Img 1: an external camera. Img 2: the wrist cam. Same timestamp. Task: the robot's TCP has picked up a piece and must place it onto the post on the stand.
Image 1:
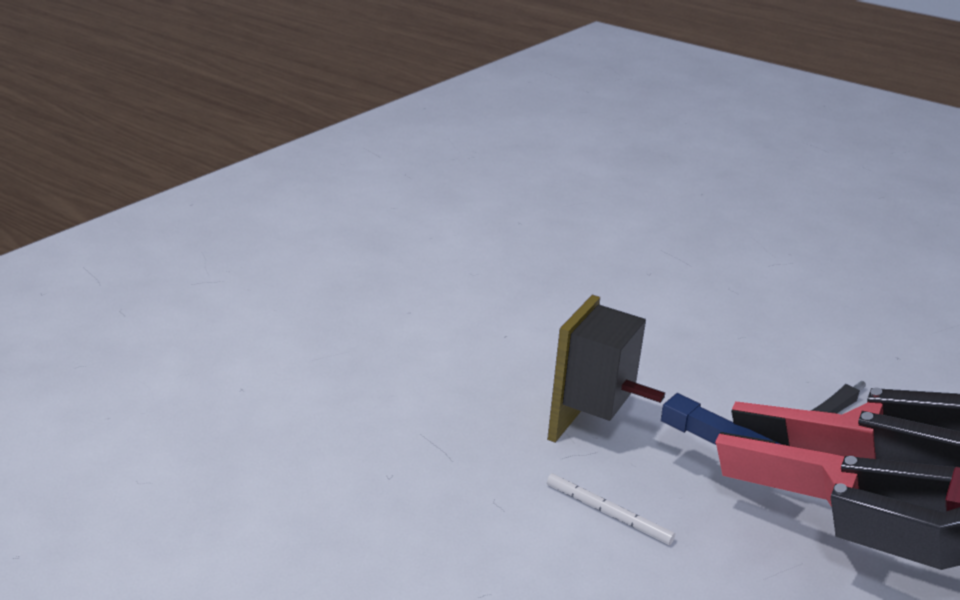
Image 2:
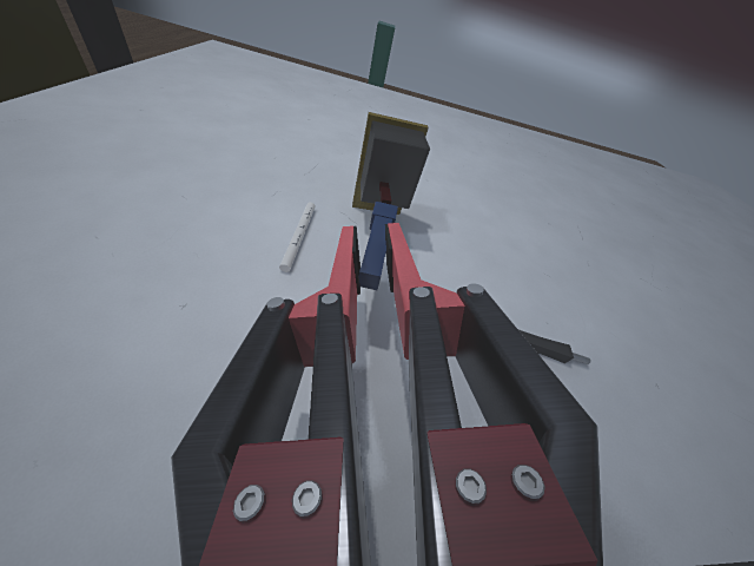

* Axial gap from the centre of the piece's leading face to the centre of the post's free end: 3 mm
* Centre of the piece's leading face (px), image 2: [385, 211]
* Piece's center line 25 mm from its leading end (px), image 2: [378, 238]
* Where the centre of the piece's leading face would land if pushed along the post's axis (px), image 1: [662, 404]
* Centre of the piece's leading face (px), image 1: [668, 406]
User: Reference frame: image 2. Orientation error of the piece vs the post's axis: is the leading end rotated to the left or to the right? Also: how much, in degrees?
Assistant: 11° right
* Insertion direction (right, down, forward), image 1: [-0.88, -0.29, 0.39]
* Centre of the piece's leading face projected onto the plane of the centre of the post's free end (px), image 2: [384, 208]
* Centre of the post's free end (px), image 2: [386, 202]
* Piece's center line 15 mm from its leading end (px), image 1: [697, 420]
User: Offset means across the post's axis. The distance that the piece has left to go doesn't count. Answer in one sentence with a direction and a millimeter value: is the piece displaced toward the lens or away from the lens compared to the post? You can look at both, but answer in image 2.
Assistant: It is displaced 3 mm away from the lens.
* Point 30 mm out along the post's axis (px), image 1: [726, 419]
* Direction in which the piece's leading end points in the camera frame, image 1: [-0.75, -0.36, 0.55]
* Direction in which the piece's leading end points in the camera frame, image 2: [0.15, -0.71, 0.69]
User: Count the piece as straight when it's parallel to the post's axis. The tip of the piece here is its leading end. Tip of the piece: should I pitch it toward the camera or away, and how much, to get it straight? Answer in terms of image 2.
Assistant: Toward, 5°
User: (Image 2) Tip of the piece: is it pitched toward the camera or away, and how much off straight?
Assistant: Away, 5°
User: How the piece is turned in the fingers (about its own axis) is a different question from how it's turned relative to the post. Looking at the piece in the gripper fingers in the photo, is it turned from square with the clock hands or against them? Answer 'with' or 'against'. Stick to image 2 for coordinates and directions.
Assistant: with
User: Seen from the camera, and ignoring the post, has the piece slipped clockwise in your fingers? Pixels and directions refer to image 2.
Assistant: Yes
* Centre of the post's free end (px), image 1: [663, 397]
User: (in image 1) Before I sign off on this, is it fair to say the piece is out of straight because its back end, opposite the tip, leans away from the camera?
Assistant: No
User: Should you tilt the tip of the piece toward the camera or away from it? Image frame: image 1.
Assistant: toward
